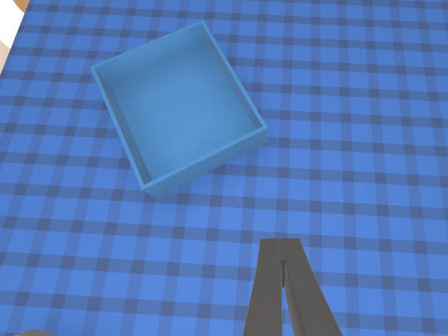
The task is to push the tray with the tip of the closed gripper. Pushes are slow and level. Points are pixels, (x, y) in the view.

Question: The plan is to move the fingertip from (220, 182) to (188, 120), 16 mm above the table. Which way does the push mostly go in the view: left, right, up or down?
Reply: up

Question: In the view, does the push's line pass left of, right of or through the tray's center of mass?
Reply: Through it

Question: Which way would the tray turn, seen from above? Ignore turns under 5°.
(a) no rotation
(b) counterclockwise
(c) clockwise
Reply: a
